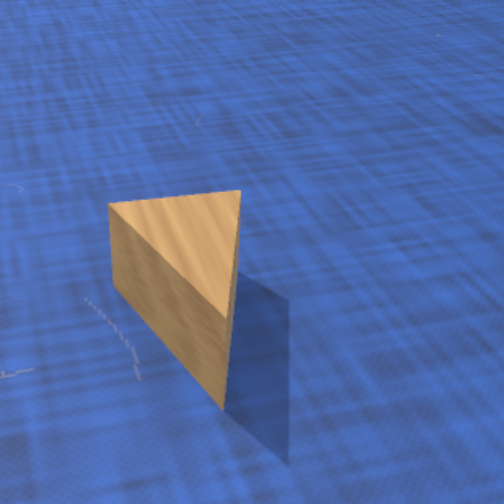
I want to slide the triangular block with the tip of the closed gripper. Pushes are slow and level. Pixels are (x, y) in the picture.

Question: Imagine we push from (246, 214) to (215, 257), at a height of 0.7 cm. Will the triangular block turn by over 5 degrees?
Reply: Yes.
